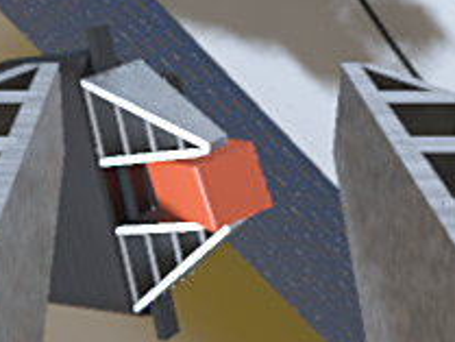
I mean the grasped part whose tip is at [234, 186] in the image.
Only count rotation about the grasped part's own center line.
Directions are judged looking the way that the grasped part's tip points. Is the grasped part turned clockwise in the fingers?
Yes
